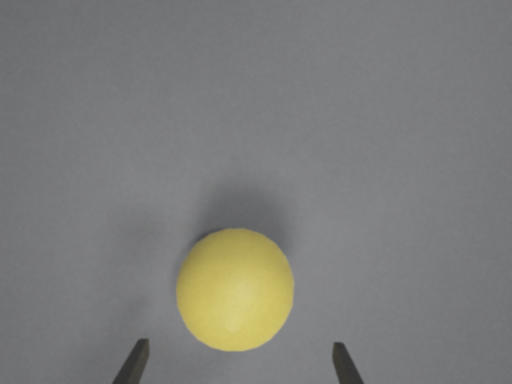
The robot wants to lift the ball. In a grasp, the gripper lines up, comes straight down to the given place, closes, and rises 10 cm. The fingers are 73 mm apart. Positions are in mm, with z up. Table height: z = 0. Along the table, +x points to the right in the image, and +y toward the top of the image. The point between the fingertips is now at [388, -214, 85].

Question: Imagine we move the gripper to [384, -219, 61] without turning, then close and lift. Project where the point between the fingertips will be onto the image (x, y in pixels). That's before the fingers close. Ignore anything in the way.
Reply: [234, 317]

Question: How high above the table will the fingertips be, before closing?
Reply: 61 mm

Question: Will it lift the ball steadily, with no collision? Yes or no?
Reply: No

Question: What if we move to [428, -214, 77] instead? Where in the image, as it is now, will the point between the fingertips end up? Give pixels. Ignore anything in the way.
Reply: [335, 332]

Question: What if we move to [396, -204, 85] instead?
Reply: [261, 325]

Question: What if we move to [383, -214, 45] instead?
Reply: [233, 290]

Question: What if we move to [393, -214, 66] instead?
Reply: [252, 316]

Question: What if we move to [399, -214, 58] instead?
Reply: [265, 305]

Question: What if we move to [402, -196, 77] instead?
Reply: [274, 295]
